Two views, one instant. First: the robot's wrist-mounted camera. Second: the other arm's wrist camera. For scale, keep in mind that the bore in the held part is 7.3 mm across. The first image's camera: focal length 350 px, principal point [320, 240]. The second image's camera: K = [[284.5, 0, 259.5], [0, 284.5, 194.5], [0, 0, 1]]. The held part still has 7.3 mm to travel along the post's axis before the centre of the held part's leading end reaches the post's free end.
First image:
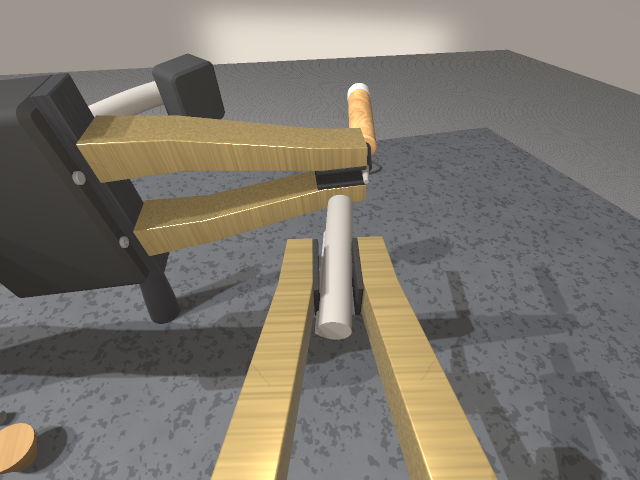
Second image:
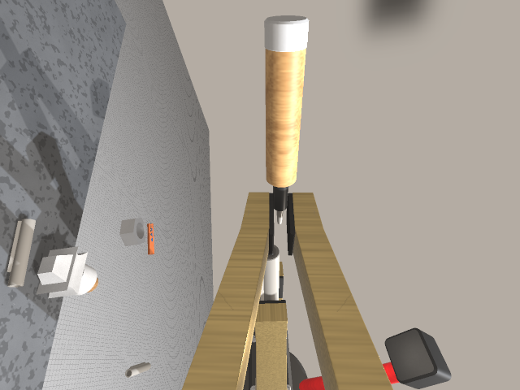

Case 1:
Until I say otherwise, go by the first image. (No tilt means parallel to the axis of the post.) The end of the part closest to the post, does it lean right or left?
It leans right.

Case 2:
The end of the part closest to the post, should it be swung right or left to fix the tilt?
It should be swung left.

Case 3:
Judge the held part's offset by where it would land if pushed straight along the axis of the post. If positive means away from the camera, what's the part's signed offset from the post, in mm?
+5 mm

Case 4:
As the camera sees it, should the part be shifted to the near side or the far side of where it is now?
the near side
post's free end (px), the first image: [366, 181]
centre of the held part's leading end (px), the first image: [340, 204]
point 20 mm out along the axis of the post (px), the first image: [369, 216]
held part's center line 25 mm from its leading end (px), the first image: [338, 250]
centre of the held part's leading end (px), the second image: [268, 251]
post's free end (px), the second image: [279, 222]
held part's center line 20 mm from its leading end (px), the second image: [268, 279]
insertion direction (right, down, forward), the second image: [-0.02, -0.78, -0.63]
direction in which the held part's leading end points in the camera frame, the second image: [-0.03, -0.80, -0.60]
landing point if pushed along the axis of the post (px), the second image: [268, 240]
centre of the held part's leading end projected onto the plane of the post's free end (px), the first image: [340, 192]

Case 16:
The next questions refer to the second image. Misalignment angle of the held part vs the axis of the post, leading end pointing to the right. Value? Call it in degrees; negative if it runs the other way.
-0.6
